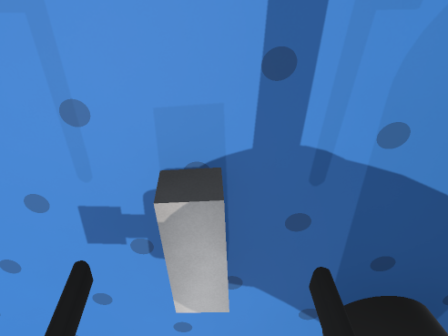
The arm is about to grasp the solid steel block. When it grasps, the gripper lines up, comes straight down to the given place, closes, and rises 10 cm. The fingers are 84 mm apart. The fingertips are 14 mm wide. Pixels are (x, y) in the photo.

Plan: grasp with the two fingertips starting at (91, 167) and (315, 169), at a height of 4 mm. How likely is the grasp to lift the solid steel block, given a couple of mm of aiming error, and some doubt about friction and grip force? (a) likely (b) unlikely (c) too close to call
c
